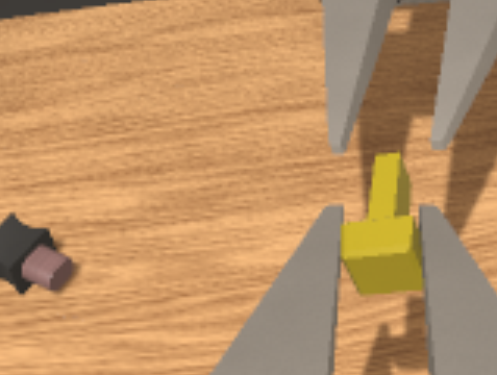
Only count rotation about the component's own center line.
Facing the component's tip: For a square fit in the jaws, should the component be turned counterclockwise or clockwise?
counterclockwise
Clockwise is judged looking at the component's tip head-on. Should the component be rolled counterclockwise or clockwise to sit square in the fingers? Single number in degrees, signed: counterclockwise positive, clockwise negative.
16
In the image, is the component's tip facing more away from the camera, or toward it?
away
